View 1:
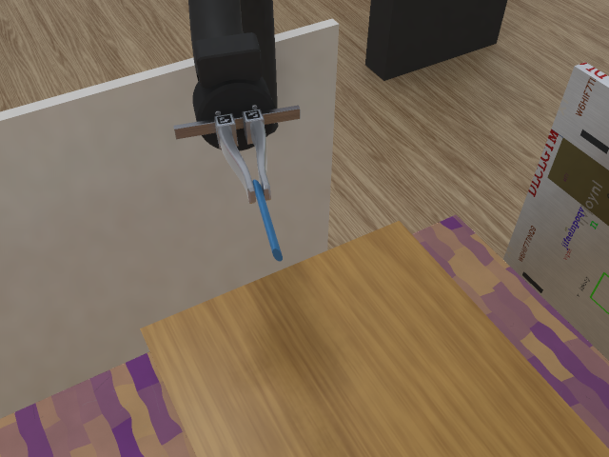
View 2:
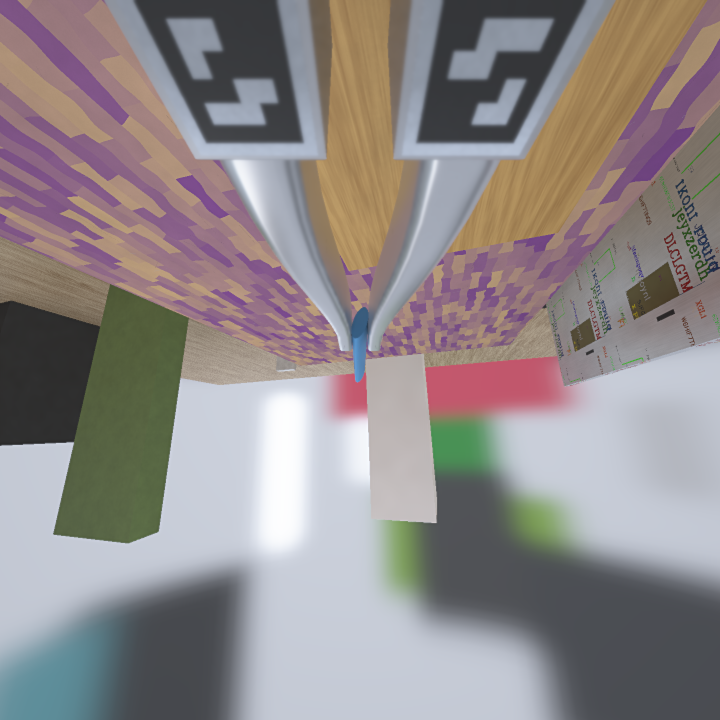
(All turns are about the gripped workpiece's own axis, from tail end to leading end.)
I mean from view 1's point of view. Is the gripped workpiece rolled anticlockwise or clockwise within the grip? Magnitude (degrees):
anticlockwise, 16.6°
